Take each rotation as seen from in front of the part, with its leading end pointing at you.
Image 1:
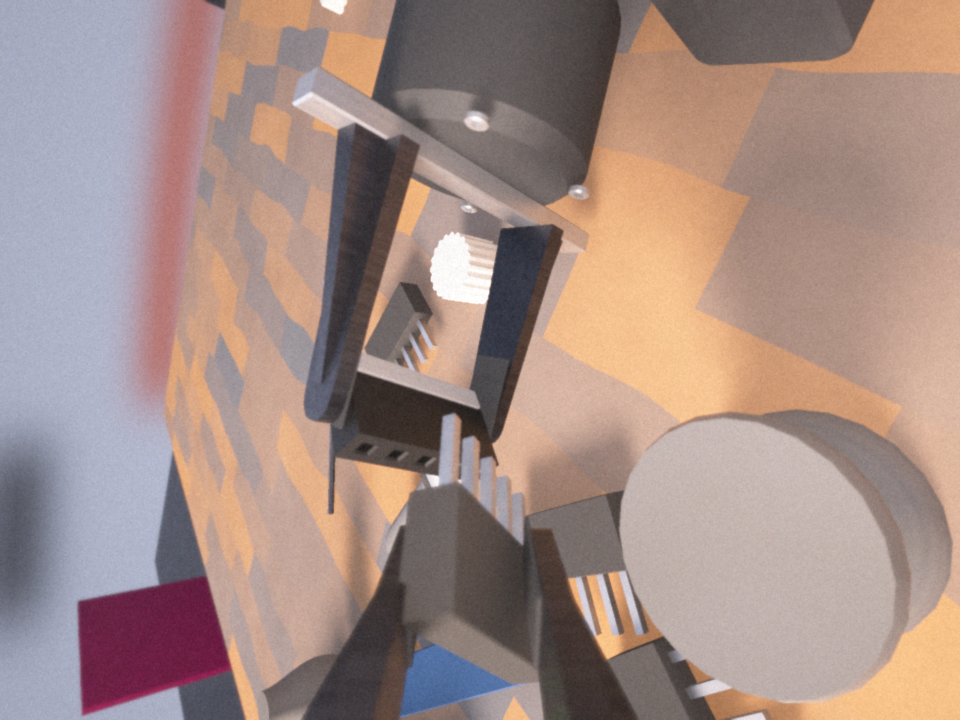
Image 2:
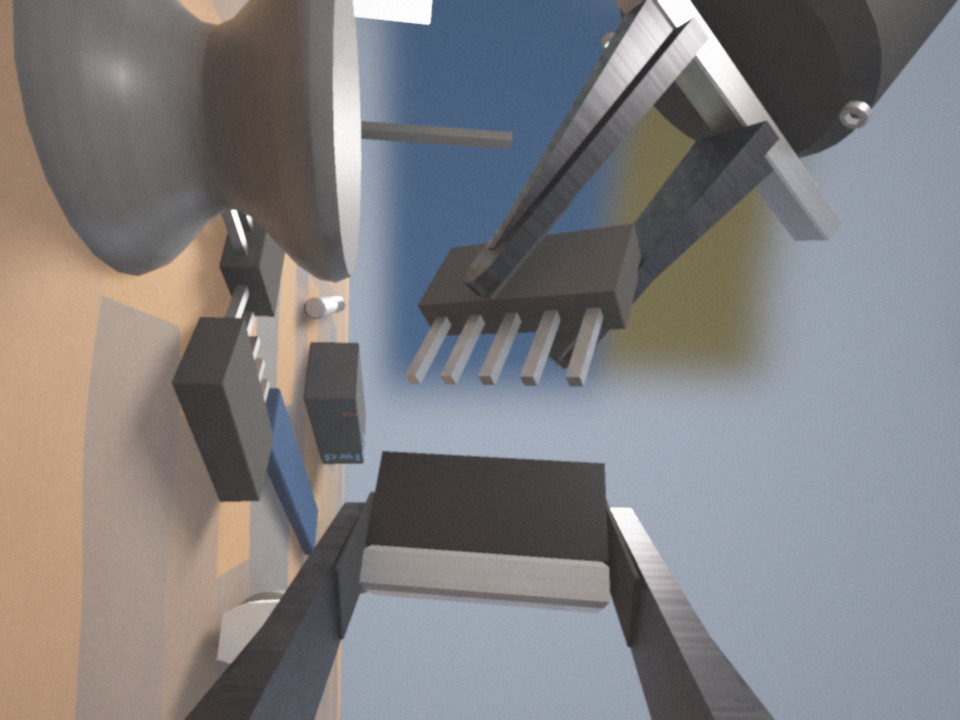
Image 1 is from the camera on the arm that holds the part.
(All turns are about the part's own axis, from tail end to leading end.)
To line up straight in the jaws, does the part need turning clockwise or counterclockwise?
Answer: Counterclockwise
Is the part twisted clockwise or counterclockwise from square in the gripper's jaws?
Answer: Clockwise
